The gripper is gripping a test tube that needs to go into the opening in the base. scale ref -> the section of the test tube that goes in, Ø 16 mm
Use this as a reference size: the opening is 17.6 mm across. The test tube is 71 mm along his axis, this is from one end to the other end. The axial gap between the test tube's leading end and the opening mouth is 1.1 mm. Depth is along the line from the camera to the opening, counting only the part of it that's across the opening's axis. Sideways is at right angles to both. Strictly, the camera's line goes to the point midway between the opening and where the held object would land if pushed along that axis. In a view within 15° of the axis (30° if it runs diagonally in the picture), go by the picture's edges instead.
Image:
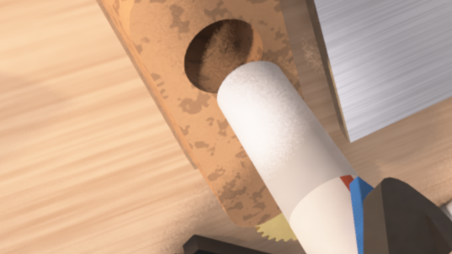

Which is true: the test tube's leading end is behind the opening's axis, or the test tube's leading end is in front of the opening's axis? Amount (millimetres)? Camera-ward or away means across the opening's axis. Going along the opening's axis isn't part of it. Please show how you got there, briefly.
Leading end at [249, 87], opening at [225, 57]
Gap along the axis ≈ 1.1 mm
Pushed straight in, it lands at [247, 84]
Its miss has a component of 34.9 px away from the viewer
Scale that way ≈ 3.61 px/mm
Offset = 34.9 / 3.61 = 9.7 mm
Final answer: 9.7 mm behind

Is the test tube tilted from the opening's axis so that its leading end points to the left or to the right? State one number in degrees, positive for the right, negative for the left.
6

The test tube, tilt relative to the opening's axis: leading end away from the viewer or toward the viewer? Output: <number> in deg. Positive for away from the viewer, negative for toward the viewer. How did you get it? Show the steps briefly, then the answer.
If it were straight, the test tube would be seen about 43° from end-on
It's seen about 48° from end-on
Its tail end leans 48 - 43 = 5° away from the viewer, so its leading end points toward the viewer
Final answer: -5

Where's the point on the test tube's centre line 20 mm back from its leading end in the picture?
[290, 149]

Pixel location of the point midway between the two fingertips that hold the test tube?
[361, 252]

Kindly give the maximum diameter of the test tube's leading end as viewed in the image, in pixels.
64

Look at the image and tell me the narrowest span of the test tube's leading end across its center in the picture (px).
43

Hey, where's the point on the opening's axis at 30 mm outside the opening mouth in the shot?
[298, 141]

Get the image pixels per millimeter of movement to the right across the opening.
4.8

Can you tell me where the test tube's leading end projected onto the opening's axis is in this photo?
[227, 60]
